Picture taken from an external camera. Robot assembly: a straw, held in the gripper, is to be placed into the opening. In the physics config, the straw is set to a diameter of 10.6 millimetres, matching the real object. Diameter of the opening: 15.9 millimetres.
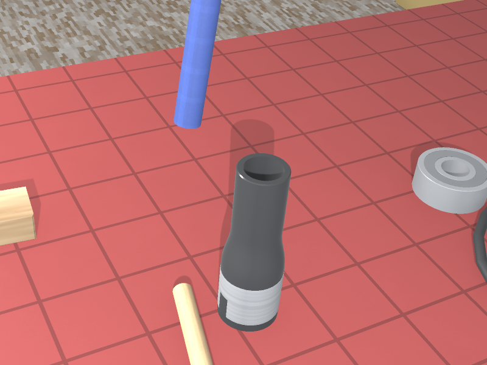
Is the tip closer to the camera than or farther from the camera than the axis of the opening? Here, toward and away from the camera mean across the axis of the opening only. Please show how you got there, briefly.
Tip at (187, 122), opening at (263, 168)
Gap along the axis ≈ 10.3 mm
Pushed straight in, it lands at (186, 144)
Its miss has a component of 17.5 px farther from the camera
Scale that way ≈ 1.48 px/mm
Offset = 17.5 / 1.48 = 11.8 mm
Final answer: Farther

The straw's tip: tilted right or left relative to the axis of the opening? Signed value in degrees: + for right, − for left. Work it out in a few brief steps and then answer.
Tip at (187, 122)
30 mm back along its center line: (198, 48)
If it were straight, that would be at (190, 52)
The difference has a component of 7.9 px right
At about 2.77 px/mm, that's 7.9 / 2.77 = 2.9 mm
Its rear end leans asin(2.9 / 30) = 6° that way, so its tip points left
Final answer: -6

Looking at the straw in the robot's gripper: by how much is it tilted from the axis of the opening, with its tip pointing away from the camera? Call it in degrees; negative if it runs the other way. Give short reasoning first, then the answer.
If it were straight, the straw would be seen about 57° from end-on
It's seen about 66° from end-on
Its rear end leans 66 - 57 = 9° farther from the camera, so its tip points closer to the camera
Final answer: -9

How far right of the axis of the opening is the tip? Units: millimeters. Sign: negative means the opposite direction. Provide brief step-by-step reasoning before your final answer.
Tip at (187, 122), opening at (263, 168)
Gap along the axis ≈ 10.3 mm
Pushed straight in, it lands at (186, 144)
Its miss has a component of 78.9 px left
Scale that way ≈ 2.59 px/mm
Offset = 78.9 / 2.59 = 30.5 mm
Final answer: -30.5

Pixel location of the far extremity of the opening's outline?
(263, 156)

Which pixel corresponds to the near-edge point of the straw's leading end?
(186, 128)

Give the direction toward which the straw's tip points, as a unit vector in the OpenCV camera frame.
[-0.17, 0.86, 0.47]

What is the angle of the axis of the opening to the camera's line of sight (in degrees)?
54 degrees

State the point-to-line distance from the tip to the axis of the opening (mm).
32.7 mm
